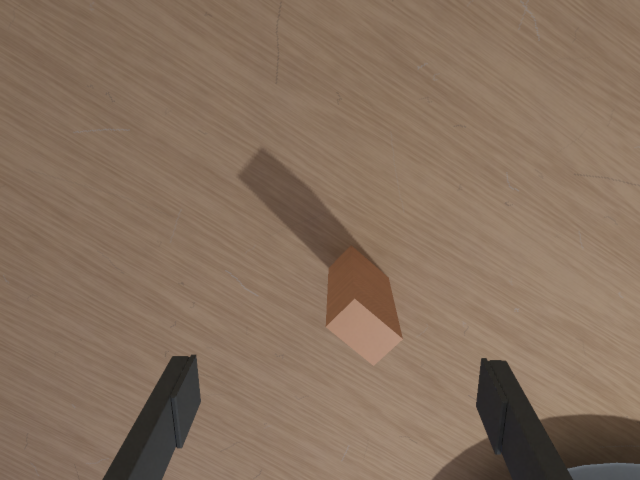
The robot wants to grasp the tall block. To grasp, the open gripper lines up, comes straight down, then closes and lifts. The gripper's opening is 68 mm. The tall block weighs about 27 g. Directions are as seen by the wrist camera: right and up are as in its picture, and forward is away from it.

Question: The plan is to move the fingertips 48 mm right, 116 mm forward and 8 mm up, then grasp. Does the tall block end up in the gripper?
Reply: No
